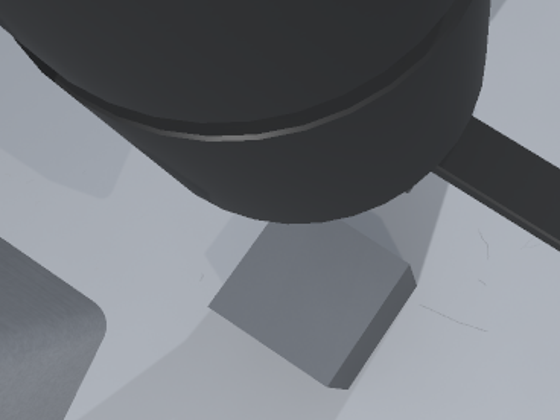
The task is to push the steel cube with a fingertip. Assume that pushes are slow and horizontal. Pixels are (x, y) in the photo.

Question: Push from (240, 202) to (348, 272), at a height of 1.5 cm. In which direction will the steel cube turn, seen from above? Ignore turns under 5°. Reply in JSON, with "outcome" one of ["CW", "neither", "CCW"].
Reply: {"outcome": "CW"}

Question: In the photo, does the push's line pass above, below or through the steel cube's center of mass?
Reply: Above it

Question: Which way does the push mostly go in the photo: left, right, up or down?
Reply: right
